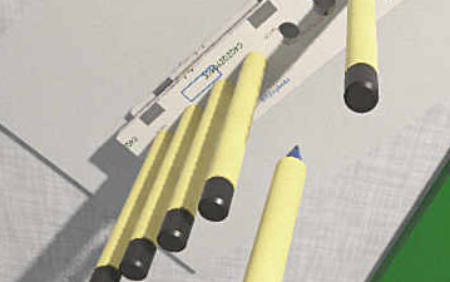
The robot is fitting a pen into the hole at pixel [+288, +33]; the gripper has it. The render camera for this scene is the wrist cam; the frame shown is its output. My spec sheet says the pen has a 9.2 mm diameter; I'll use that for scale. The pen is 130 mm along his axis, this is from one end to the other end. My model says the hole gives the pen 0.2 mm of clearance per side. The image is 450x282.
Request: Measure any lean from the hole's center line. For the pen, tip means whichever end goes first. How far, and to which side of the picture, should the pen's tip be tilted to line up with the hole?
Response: 3.5° to the left
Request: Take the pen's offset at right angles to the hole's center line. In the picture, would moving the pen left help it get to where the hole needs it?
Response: Yes
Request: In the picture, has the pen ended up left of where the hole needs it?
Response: No
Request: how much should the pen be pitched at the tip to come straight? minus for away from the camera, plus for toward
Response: -3.9°
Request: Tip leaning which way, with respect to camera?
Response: Toward the camera.
